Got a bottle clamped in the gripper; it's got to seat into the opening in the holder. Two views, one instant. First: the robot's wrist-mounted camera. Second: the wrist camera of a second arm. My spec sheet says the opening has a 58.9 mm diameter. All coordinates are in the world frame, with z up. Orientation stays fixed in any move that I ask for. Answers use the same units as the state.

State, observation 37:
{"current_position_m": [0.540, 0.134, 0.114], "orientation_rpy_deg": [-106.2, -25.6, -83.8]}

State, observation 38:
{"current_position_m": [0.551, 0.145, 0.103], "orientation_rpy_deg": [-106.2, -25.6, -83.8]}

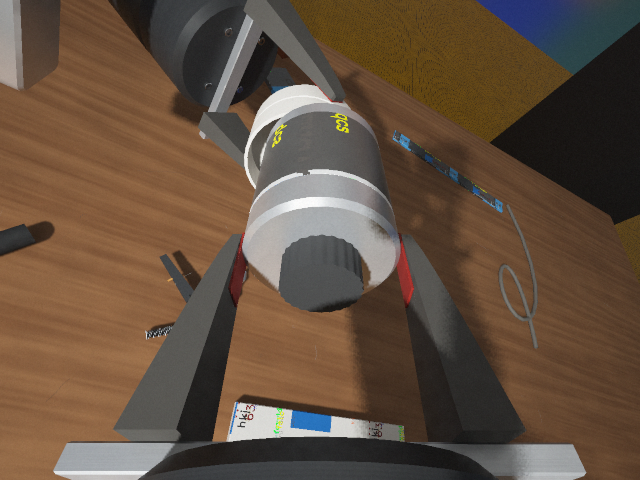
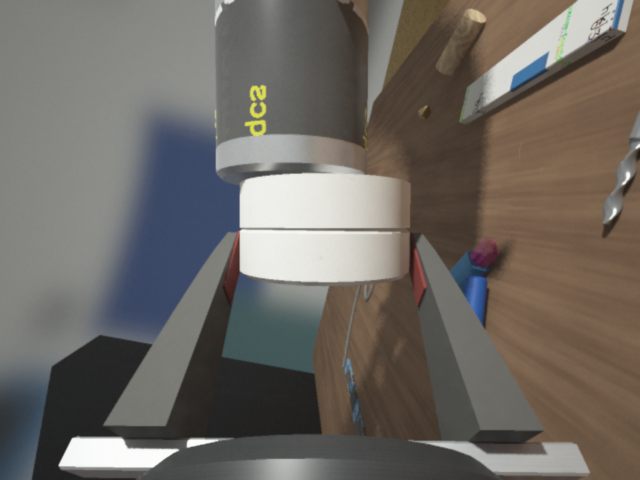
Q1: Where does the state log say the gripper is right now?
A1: [0.551, 0.145, 0.103]
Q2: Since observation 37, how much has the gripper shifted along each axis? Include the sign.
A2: [0.011, 0.011, -0.011]
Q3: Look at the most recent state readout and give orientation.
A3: [-106.2, -25.6, -83.8]
